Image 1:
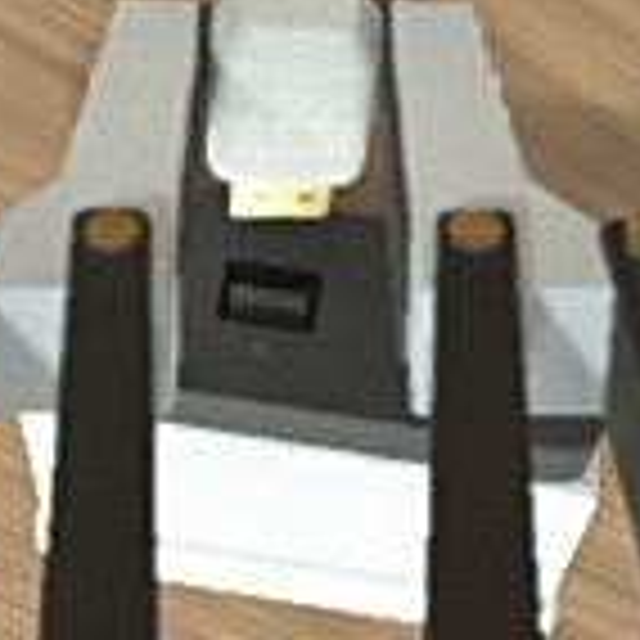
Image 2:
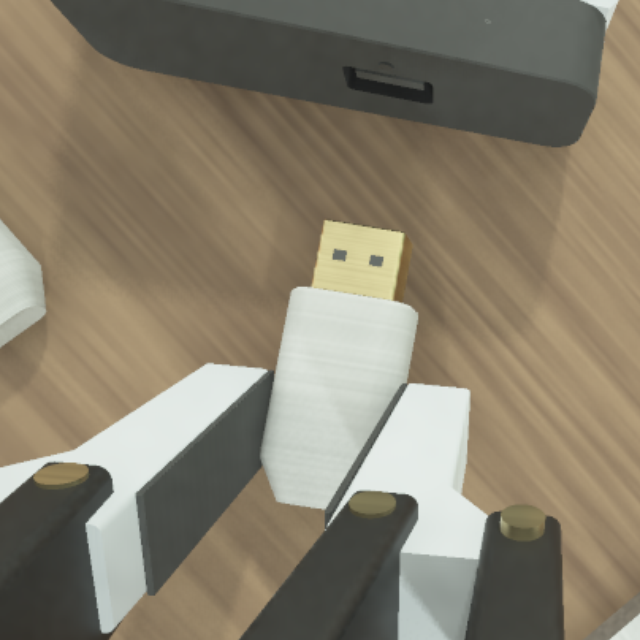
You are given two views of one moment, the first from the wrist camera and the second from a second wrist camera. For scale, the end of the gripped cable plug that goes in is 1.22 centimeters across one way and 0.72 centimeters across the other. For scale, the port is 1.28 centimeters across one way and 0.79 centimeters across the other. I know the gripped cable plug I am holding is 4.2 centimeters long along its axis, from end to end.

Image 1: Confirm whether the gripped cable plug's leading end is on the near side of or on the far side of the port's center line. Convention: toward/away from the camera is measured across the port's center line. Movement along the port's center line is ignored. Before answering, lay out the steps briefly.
Image 1: tip at (280, 186), port at (269, 296)
Image 2: tip at (369, 231), port at (389, 85)
Let g be the gap along the axis, d the offset away from image 1's camera, and s the offset to the right in image 1
s ≈ 0.7 mm
In image 1 it looks 12.0 mm out along the axis: 0.38 g + 0.93 d = 12.0
In image 2 it looks 21.1 mm out along the axis: 0.92 g + 0.38 d + 0.09 s = 21.1
Solving: g = 21.1 mm, d = 4.3 mm
So: far side

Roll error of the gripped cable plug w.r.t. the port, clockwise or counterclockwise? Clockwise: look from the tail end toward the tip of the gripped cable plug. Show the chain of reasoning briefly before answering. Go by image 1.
Across its tip, its midline runs from (229, 184) to (330, 187)
Matched to the port, that would run from (230, 178) to (329, 194)
So it's rolled about 8° counterclockwise
So: counterclockwise

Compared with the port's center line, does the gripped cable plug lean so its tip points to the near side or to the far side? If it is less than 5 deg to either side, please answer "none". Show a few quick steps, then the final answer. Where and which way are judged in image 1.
If it were straight, the gripped cable plug would be seen about 26° from end-on
It's seen about 25° from end-on
Its tail end leans 26 - 25 = 1° to the near side, so its tip points to the far side
So: none
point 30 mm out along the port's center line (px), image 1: (274, 187)
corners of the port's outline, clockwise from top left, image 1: (225, 257), (322, 272), (314, 335), (214, 319)
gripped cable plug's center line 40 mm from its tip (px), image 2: (320, 495)
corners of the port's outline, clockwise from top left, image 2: (341, 64), (432, 83), (433, 105), (347, 88)
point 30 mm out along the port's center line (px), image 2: (359, 284)
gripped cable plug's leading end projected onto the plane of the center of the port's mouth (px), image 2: (389, 98)
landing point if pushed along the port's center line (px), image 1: (276, 261)

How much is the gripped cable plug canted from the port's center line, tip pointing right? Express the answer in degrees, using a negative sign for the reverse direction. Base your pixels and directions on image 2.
2

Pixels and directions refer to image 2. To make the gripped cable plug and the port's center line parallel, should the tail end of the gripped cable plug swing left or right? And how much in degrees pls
right, 2 deg
